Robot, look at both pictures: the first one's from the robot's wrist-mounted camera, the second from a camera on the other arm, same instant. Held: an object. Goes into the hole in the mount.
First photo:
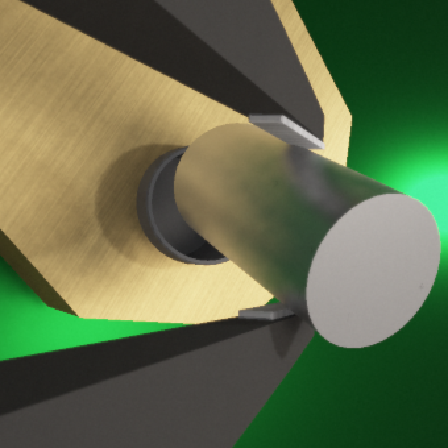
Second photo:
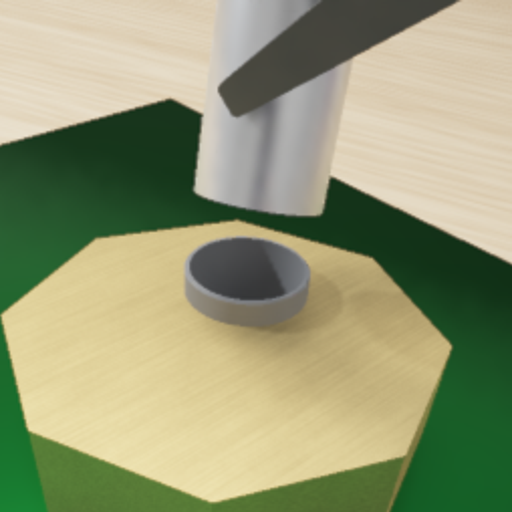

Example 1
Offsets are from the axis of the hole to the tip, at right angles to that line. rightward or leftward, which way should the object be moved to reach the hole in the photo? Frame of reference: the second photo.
leftward
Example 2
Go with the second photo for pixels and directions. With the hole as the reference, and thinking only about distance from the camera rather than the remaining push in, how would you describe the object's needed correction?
Further from the camera
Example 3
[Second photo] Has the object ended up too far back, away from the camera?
No
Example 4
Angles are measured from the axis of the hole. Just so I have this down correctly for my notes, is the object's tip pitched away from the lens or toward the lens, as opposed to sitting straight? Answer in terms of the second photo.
Toward
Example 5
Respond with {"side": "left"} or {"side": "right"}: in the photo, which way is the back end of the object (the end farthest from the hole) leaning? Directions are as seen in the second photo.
{"side": "right"}
